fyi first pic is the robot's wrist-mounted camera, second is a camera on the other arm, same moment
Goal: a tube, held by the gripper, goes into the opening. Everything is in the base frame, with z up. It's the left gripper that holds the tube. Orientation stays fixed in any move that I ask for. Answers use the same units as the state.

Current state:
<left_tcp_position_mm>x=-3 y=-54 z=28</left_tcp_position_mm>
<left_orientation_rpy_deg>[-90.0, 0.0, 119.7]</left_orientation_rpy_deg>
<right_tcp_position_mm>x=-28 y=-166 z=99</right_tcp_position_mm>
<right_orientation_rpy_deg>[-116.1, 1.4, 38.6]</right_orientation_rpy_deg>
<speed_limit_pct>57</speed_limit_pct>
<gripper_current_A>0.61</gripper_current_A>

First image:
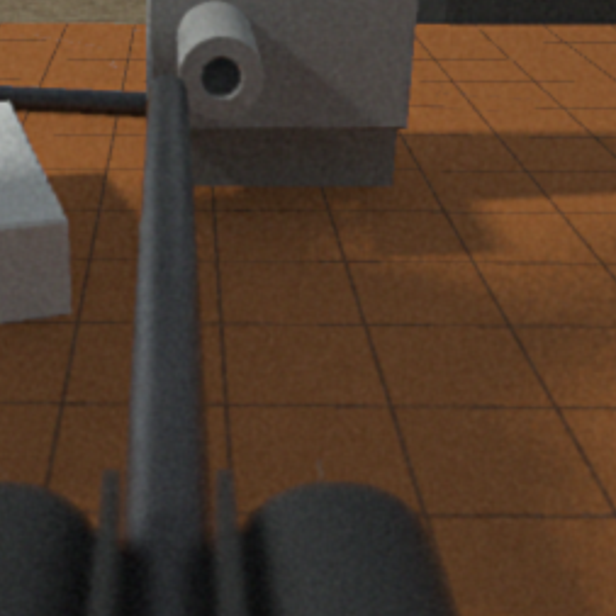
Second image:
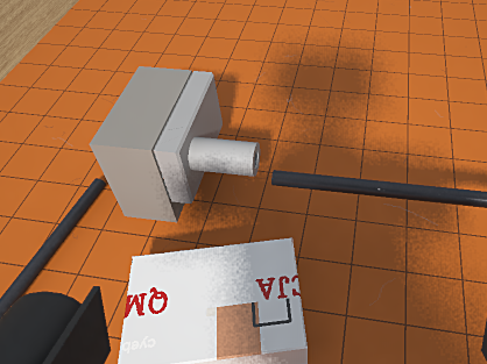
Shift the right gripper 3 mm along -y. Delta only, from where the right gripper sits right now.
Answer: x=0 y=-3 z=0
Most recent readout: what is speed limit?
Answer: 57%
